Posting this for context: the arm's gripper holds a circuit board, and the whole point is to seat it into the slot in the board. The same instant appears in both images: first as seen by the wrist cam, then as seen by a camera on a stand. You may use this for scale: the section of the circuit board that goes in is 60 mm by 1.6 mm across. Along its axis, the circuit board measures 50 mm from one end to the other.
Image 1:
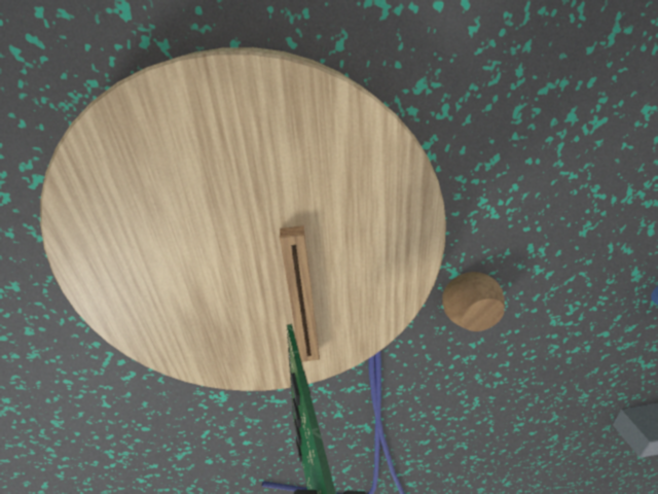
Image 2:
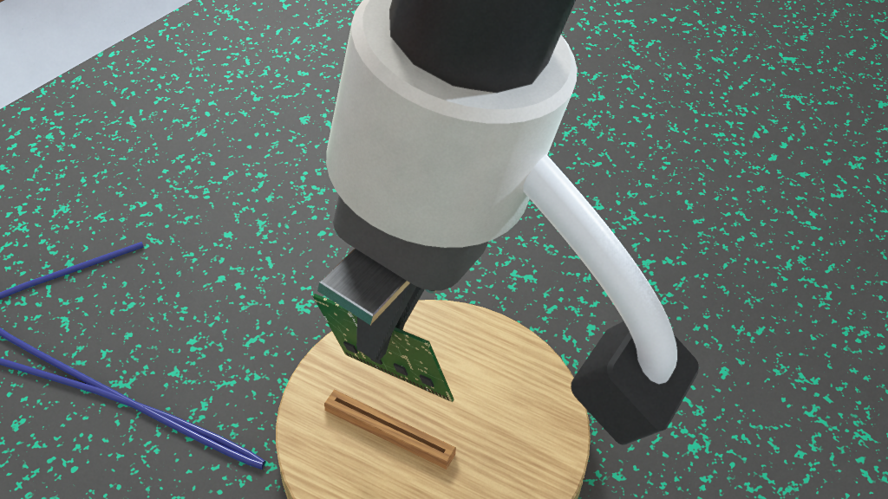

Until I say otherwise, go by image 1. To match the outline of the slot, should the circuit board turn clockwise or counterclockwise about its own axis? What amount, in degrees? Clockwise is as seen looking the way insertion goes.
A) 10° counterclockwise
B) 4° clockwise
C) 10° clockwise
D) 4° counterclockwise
D
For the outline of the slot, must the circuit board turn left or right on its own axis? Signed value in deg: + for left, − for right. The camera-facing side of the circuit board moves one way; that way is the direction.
4
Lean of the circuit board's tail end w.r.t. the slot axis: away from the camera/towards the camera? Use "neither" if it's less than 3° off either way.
Away
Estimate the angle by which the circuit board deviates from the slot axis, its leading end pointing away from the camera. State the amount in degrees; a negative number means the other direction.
-10
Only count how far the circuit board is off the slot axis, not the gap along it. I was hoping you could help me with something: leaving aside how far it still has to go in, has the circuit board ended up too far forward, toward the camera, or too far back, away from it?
forward
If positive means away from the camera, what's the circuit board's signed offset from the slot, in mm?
-2.3 mm
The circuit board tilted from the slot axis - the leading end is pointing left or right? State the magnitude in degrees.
10° left
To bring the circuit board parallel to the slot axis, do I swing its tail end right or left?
Left
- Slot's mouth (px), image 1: (302, 306)
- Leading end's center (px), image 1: (292, 379)
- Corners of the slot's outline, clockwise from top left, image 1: (290, 246), (296, 245), (311, 355), (306, 355)
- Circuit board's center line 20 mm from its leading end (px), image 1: (307, 445)
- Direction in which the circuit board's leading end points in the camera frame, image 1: [-0.28, -0.65, 0.71]
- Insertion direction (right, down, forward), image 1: [-0.11, -0.53, 0.84]
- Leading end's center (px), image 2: (398, 376)
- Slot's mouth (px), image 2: (389, 424)
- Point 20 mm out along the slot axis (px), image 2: (388, 402)
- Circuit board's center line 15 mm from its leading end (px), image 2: (390, 360)
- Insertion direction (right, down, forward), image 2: [-0.03, 0.65, 0.76]
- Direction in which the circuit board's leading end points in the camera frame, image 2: [0.21, 0.59, 0.78]
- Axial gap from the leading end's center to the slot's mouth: 37.1 mm
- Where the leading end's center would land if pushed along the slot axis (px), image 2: (398, 419)
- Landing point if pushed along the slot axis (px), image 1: (290, 303)
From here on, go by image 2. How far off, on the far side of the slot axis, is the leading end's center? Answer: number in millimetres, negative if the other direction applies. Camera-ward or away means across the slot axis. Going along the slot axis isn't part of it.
2.7
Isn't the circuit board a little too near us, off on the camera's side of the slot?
No
